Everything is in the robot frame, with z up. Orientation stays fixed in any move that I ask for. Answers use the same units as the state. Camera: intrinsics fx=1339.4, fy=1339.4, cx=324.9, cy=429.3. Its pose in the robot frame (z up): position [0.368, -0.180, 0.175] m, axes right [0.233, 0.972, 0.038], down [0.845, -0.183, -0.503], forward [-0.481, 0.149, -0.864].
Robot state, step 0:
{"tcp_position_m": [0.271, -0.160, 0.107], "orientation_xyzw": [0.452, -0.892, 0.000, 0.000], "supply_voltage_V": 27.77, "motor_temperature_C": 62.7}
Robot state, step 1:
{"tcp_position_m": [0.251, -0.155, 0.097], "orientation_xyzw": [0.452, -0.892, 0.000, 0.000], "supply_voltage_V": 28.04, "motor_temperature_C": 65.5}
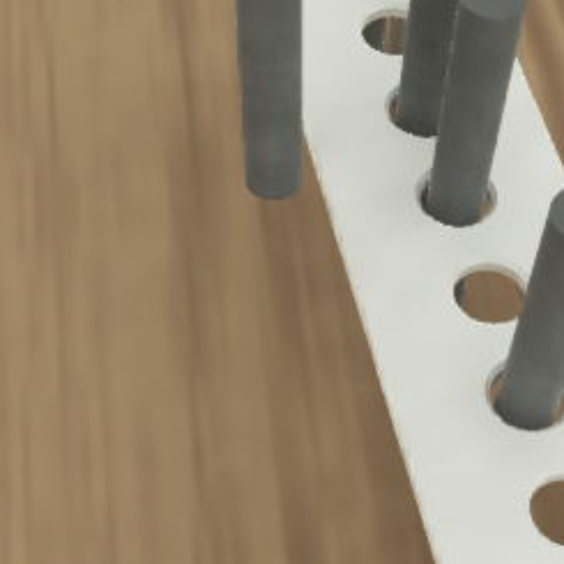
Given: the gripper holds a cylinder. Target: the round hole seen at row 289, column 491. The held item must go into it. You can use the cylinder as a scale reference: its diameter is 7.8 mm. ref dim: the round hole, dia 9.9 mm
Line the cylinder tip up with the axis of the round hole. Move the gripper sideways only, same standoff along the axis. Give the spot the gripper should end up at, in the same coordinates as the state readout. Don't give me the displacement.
[0.273, -0.131, 0.097]
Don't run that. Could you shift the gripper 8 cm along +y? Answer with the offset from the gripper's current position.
[0.000, 0.080, 0.000]
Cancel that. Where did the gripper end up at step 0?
[0.271, -0.160, 0.107]
